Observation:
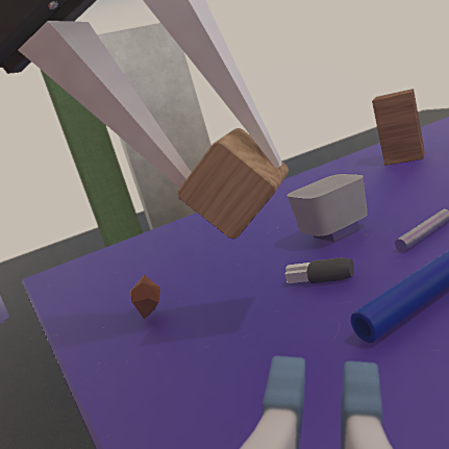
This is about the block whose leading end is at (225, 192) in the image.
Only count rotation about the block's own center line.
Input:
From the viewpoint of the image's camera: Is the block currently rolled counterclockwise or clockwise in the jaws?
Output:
counterclockwise
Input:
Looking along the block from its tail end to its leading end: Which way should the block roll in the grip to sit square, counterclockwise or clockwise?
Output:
counterclockwise
